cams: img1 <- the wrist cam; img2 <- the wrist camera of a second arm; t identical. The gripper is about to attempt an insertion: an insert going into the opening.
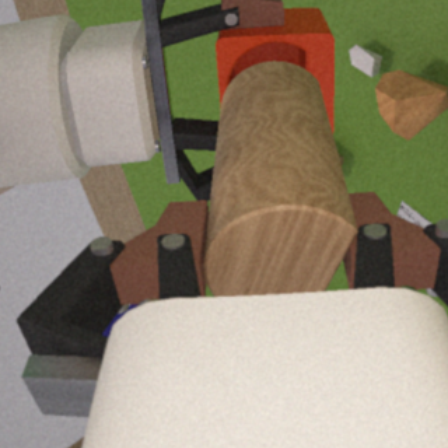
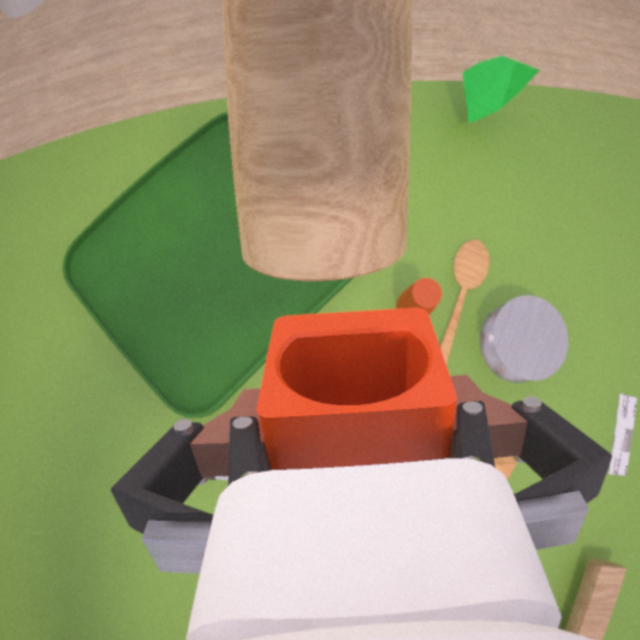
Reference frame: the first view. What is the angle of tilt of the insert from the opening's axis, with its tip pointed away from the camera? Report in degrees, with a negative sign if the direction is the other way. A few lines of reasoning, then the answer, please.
If it were straight, the insert would be seen about 24° from end-on
It's seen about 26° from end-on
Its rear end leans 26 - 24 = 2° further from the camera, so its tip points nearer to the camera
Answer: -2
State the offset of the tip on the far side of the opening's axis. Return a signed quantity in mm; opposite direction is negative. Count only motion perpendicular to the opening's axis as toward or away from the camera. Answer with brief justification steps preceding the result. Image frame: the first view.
The first view: tip at [274, 110], opening at [276, 90]
The second view: tip at [324, 248], opening at [353, 354]
Let g be the gap along the axis, d the offset away from the first view's camera, and s the offset to the right in the first view
s ≈ -1.4 mm
In the first view it looks 6.3 mm out along the axis: 0.38 g + 0.92 d + 0.01 s = 6.3
In the second view it looks 22.7 mm out along the axis: 0.83 g + 0.02 d + 0.56 s = 22.7
Solving: g = 28.4 mm, d = -4.9 mm
Answer: -4.9
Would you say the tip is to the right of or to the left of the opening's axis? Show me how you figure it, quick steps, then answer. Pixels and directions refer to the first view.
Tip at [274, 110], opening at [276, 90]
Gap along the axis ≈ 28.5 mm
Pushed straight in, it lands at [272, 78]
Its miss has a component of 3.8 px to the left
Scale that way ≈ 2.69 px/mm
Offset = 3.8 / 2.69 = 1.4 mm
Answer: Left
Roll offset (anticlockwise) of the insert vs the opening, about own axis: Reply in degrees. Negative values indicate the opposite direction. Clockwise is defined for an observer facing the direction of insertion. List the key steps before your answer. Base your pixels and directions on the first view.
Across its tip, its midline runs from [236, 99] to [311, 121]
Matched to the opening, that would run from [234, 112] to [314, 108]
So it's rolled about 21° clockwise
Answer: -21
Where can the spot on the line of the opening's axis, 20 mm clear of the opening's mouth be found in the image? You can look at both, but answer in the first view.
[279, 112]
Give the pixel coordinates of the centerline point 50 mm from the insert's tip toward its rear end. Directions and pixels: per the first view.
[281, 201]
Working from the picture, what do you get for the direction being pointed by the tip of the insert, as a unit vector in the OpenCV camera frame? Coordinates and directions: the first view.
[-0.07, -0.56, 0.83]
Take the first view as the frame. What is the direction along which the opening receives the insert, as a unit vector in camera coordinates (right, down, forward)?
[-0.06, -0.53, 0.84]
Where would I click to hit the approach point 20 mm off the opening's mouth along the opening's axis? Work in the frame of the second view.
[348, 279]
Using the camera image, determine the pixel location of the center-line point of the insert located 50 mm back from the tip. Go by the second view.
[317, 5]
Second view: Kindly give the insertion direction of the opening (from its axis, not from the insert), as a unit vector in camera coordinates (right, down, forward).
[0.03, 0.82, 0.57]
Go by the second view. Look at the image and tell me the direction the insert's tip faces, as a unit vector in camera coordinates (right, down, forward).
[0.00, 0.82, 0.57]
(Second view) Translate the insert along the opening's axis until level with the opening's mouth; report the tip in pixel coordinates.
[334, 359]
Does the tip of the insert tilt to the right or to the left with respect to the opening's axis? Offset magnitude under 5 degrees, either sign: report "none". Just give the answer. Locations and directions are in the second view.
none
